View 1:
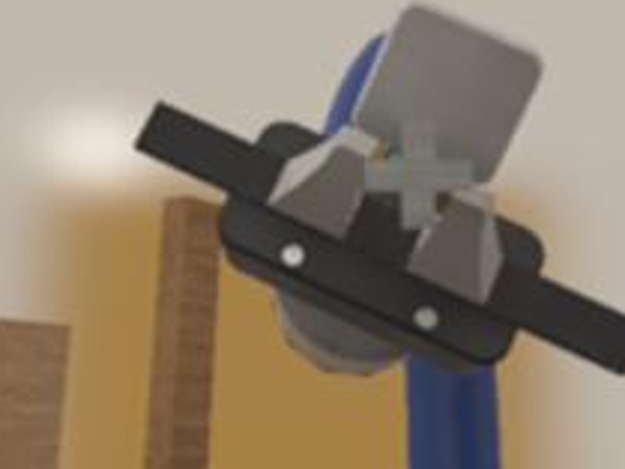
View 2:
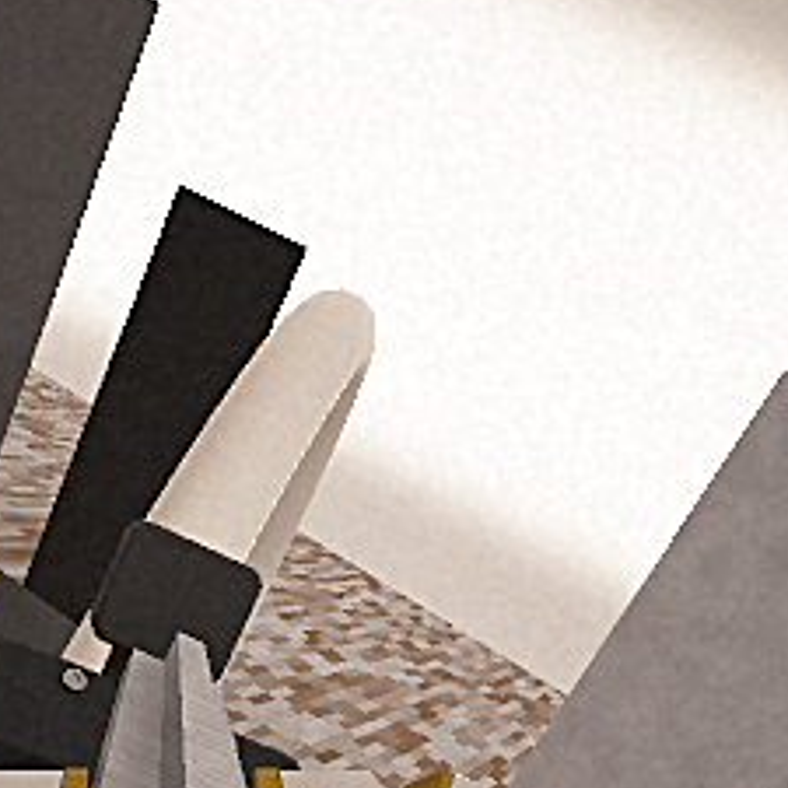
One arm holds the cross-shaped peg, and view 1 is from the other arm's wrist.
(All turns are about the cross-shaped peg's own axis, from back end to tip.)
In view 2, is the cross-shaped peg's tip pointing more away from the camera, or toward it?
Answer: away
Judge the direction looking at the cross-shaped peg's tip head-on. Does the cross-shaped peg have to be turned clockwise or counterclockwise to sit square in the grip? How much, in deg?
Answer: clockwise, 24°
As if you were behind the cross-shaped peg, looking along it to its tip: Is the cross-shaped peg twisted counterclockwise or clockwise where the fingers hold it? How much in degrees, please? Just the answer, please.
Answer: clockwise, 24°
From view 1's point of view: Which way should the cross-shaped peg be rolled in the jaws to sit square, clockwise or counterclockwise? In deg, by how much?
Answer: clockwise, 24°
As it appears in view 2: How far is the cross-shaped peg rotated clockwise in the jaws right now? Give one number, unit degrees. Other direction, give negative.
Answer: +24
